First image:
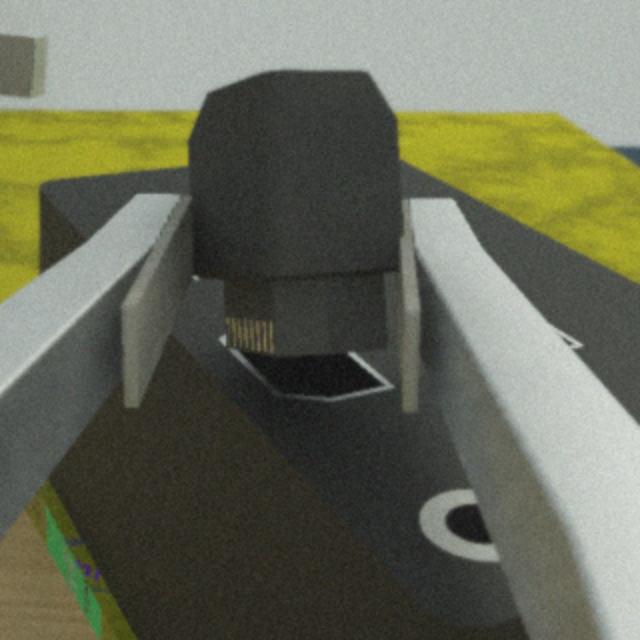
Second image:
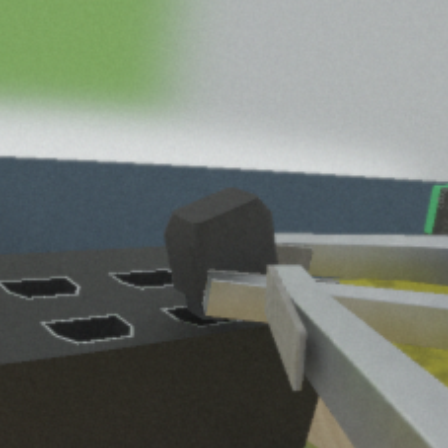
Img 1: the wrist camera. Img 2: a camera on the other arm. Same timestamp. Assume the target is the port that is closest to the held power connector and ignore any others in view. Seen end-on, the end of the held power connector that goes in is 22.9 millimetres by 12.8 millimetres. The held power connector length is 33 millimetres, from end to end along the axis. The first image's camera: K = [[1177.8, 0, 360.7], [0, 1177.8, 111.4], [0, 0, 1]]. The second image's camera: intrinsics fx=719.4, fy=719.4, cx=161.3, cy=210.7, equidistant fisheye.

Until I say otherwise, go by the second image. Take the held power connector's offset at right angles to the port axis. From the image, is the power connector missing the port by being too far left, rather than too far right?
No

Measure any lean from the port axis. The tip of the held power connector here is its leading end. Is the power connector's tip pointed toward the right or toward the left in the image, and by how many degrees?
Toward the right, 18°

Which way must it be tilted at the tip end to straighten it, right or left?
left

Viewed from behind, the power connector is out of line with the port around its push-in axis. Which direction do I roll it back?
Counterclockwise

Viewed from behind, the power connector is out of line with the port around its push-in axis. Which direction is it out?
Clockwise

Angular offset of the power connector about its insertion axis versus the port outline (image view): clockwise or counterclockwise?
clockwise

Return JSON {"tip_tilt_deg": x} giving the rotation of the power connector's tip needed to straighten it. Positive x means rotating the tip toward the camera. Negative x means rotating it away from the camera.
{"tip_tilt_deg": 12}

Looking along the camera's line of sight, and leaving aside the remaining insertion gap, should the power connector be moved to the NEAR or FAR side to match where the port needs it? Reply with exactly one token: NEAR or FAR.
NEAR

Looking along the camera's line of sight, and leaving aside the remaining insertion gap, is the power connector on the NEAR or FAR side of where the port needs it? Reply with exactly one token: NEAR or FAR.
FAR
